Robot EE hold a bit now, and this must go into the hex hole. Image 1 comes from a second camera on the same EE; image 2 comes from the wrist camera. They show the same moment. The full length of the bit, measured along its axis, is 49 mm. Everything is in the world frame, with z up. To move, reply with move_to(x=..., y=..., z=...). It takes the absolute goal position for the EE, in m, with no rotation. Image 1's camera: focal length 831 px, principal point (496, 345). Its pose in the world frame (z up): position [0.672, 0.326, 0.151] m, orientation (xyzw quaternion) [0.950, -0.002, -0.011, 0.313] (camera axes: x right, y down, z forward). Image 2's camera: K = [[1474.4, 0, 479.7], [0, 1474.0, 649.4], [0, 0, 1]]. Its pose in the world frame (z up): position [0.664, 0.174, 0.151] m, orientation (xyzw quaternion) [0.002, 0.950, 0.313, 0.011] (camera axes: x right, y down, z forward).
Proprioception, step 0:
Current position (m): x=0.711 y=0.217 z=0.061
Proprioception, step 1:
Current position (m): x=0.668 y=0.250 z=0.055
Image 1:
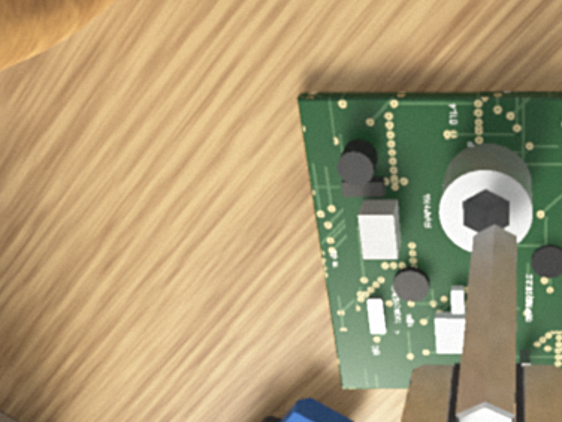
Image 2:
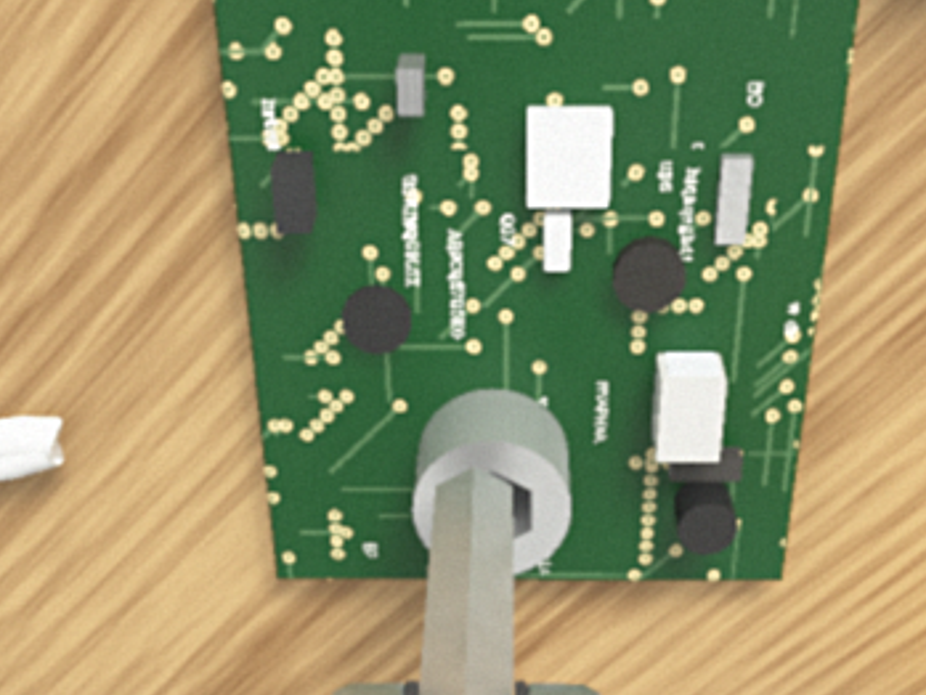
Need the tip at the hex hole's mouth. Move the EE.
move_to(x=0.666, y=0.254, z=0.050)
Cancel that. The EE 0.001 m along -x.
move_to(x=0.667, y=0.250, z=0.055)
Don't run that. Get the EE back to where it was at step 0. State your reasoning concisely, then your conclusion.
Now at x=0.668 y=0.250 z=0.055
Move by x=0.043 y=-0.033 z=0.006
x: 0.668 + 0.043 = 0.711
y: 0.250 - 0.033 = 0.217
z: 0.055 + 0.006 = 0.061
So: move_to(x=0.711, y=0.217, z=0.061)
